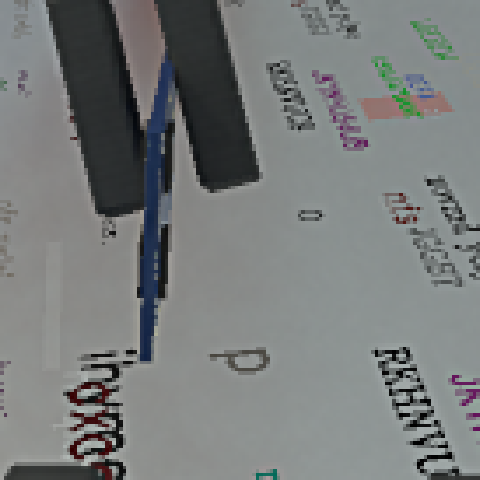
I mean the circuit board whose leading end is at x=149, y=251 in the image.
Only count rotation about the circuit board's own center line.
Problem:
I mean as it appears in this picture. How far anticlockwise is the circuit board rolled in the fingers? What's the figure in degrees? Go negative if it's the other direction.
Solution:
-19
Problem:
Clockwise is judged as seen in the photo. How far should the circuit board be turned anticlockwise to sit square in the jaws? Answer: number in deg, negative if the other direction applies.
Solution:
19
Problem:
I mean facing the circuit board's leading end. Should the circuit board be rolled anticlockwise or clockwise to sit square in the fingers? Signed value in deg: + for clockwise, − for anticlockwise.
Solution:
-19
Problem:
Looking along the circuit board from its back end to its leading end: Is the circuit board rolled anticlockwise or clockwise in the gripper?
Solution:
anticlockwise
